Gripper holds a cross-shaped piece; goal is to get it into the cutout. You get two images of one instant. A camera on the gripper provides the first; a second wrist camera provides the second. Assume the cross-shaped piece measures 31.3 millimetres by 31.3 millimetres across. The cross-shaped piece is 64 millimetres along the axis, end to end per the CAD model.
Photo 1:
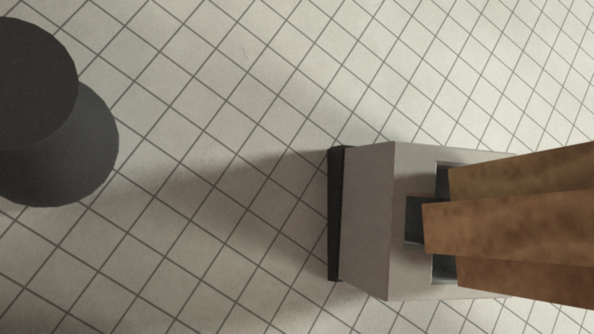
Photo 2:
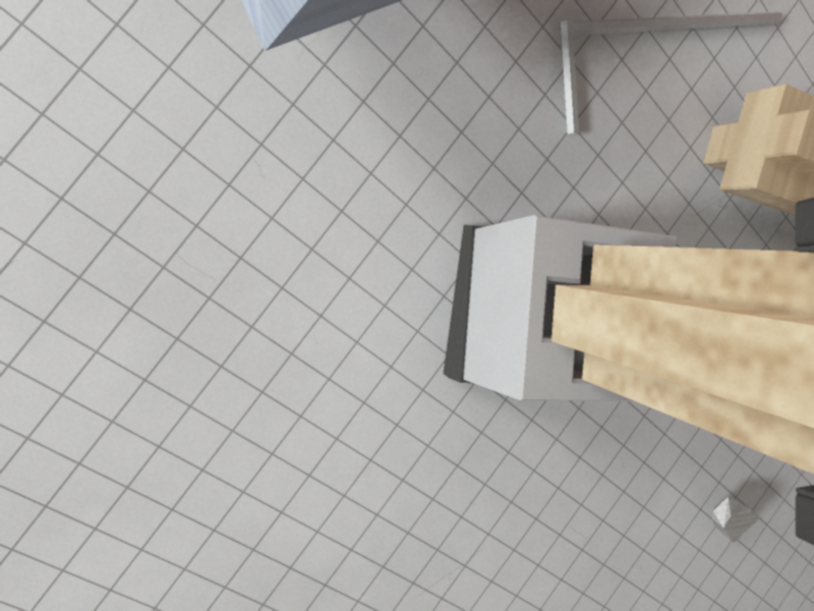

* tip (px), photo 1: (470, 225)
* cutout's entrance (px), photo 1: (456, 223)
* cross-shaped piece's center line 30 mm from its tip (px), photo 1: (568, 224)
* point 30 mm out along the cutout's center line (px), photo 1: (548, 235)
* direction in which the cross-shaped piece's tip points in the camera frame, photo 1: [-0.33, 0.13, 0.93]
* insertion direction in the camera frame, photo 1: [-0.33, 0.03, 0.94]
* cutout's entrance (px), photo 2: (603, 313)
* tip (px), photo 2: (608, 312)
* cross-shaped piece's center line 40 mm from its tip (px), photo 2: (777, 347)
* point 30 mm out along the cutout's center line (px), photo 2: (713, 320)
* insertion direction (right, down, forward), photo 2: [-0.33, -0.03, 0.94]
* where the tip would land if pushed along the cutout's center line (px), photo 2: (598, 312)
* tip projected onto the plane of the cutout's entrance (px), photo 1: (461, 224)
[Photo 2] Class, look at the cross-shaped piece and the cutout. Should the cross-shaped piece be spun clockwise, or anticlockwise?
clockwise
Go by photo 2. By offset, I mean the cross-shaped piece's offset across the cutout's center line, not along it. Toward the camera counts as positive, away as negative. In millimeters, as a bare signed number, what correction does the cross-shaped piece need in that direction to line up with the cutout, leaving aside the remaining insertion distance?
-1.6
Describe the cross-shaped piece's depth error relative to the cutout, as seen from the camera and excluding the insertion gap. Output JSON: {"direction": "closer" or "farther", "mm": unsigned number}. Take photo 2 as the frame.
{"direction": "closer", "mm": 1.6}
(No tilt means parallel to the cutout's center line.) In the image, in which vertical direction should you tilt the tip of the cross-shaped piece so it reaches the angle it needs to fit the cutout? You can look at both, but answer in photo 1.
Up
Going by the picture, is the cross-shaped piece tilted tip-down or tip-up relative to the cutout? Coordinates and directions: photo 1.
tip-down
